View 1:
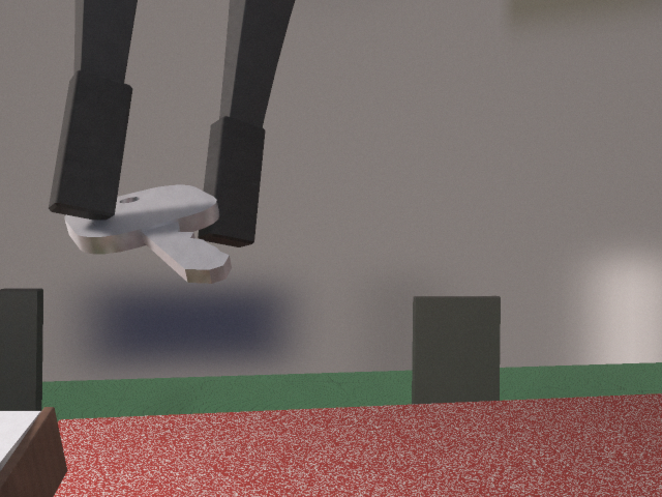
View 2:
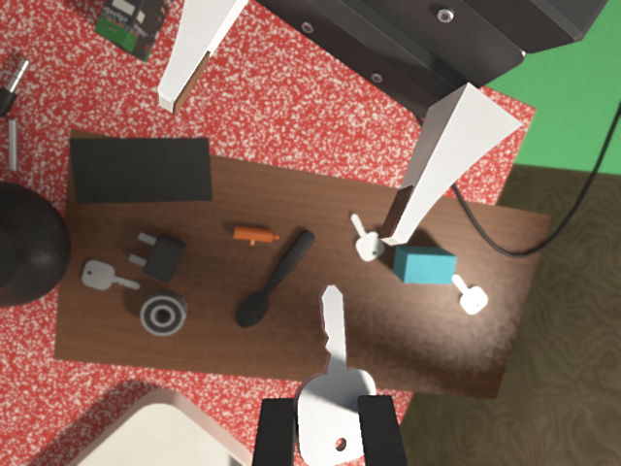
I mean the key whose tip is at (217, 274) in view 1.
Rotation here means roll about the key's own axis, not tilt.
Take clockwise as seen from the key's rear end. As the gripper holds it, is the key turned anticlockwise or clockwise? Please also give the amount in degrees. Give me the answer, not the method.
26.9 degrees clockwise
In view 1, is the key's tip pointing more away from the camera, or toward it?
Toward
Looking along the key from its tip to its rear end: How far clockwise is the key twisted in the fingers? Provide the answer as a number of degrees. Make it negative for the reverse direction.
-26.9
